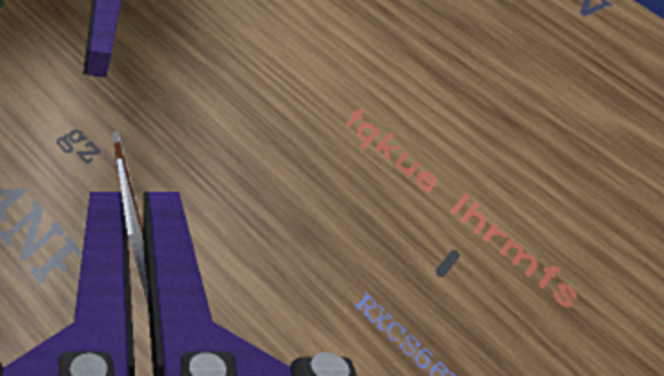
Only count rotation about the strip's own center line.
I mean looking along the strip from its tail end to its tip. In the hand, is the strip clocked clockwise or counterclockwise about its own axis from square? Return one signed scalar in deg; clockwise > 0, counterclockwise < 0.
-13
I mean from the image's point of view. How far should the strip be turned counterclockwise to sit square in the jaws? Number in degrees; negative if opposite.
-13
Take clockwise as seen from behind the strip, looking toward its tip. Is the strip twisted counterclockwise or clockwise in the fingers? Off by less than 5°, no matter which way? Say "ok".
counterclockwise
